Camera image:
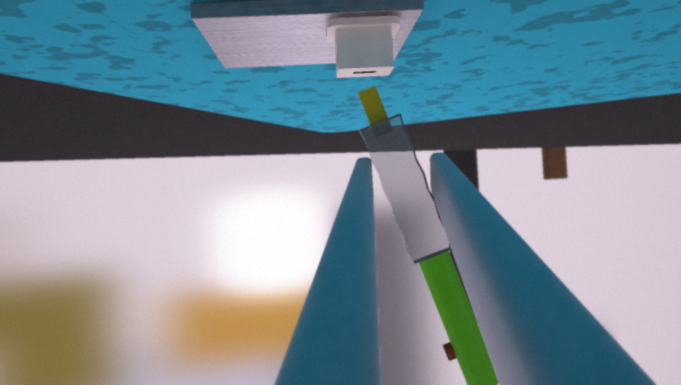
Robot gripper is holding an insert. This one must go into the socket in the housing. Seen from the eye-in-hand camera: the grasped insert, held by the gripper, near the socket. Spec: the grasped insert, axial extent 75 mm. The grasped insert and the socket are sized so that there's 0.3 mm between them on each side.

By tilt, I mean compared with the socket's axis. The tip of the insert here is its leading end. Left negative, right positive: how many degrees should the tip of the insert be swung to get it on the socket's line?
18.3°
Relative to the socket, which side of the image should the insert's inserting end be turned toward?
Right
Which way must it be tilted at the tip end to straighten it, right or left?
right
